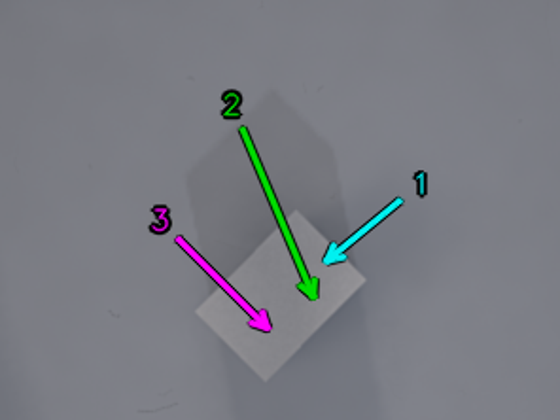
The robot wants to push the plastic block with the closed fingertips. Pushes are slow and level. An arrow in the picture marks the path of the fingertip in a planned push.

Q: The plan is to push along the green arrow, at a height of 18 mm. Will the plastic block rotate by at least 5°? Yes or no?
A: Yes
